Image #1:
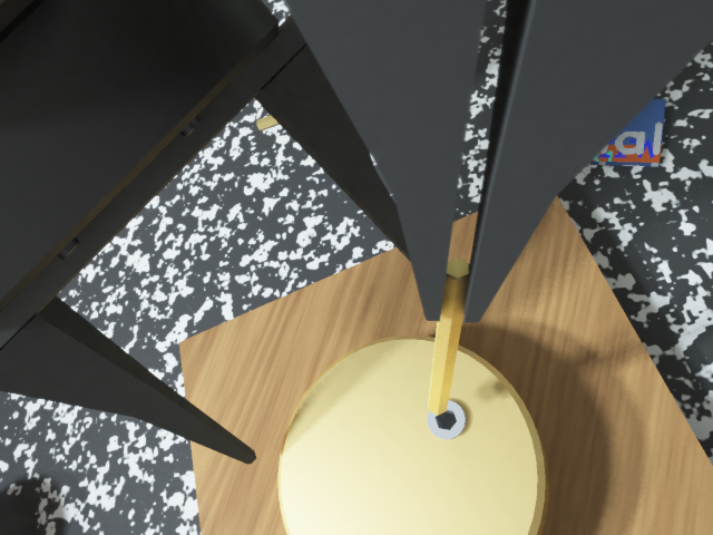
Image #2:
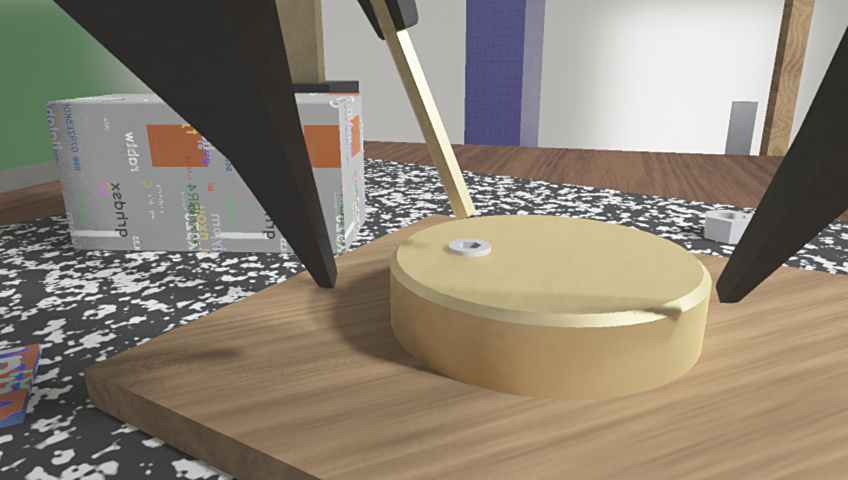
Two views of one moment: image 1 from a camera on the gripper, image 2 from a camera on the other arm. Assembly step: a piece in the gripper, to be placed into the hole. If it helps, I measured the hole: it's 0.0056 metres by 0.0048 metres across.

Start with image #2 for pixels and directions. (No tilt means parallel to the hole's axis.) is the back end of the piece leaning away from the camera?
yes
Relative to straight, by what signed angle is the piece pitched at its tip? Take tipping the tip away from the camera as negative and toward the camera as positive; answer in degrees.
+1.9°
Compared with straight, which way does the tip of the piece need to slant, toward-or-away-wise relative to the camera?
Away from the camera
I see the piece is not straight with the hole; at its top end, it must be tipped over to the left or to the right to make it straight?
It must be tipped to the right.
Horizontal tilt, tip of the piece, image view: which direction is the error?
Right
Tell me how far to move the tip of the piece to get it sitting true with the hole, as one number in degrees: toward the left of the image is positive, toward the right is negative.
21.6°
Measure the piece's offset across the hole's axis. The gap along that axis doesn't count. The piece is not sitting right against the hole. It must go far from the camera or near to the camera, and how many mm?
Far from the camera, by 1.6 mm.
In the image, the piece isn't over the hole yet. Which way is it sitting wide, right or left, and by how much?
Left, 1.0 mm
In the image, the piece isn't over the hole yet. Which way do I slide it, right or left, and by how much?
Right, 1.0 mm
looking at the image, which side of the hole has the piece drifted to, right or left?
left
